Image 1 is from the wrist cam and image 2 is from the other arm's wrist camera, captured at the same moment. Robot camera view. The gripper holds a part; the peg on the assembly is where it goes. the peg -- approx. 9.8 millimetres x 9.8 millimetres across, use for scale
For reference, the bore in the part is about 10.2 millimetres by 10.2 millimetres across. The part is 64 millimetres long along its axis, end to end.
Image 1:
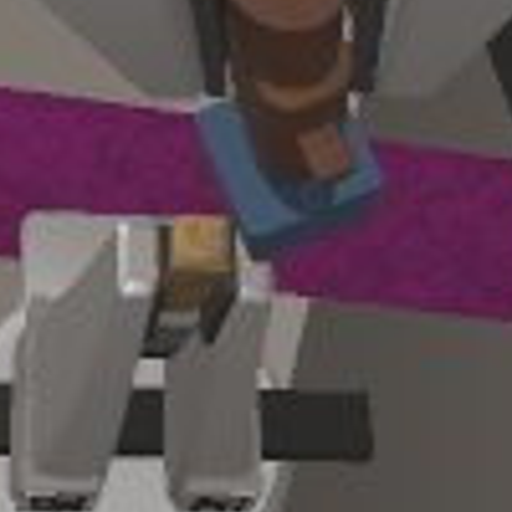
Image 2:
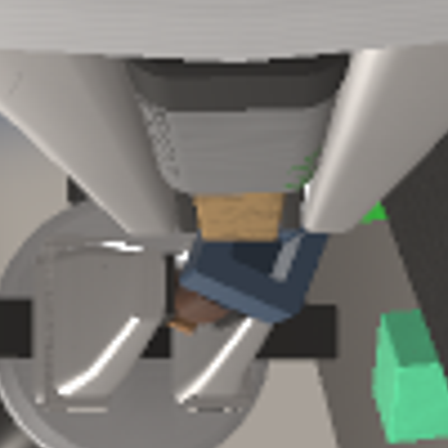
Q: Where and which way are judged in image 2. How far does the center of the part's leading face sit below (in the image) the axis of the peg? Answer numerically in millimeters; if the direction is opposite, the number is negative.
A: -3
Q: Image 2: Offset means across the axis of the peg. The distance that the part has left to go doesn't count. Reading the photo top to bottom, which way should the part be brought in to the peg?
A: Toward the bottom
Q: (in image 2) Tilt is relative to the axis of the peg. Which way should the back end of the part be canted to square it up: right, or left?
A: It should be canted right.
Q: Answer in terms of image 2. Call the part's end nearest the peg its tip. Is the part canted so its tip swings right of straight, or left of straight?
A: Right
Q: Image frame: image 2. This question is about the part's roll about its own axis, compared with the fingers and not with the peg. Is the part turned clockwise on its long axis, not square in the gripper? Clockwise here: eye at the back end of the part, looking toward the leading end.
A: No
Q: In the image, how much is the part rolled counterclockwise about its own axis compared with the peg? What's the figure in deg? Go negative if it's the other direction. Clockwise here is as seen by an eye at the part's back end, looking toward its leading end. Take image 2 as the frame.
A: 22.9
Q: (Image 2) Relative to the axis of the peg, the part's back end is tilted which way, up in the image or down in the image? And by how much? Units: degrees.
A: 0.3 degrees down
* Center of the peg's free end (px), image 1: x=204, y=240
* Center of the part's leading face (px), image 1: x=289, y=181
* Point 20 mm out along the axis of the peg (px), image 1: x=227, y=206
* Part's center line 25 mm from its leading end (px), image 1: x=287, y=115
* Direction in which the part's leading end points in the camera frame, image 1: [0.03, 0.30, 0.95]
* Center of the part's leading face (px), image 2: x=266, y=242
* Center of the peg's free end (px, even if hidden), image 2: x=239, y=204
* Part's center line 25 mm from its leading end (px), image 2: x=230, y=266
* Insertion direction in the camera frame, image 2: [-0.02, -0.12, -0.99]
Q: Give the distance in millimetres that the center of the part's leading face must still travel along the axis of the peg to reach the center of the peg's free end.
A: Hard to tell at this size: probably 32 to 47 mm. A closer look would settle it.
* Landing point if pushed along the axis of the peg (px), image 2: x=273, y=181
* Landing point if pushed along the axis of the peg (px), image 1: x=229, y=257
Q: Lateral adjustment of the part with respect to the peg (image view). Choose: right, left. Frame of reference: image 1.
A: Left
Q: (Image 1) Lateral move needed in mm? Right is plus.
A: -4 mm
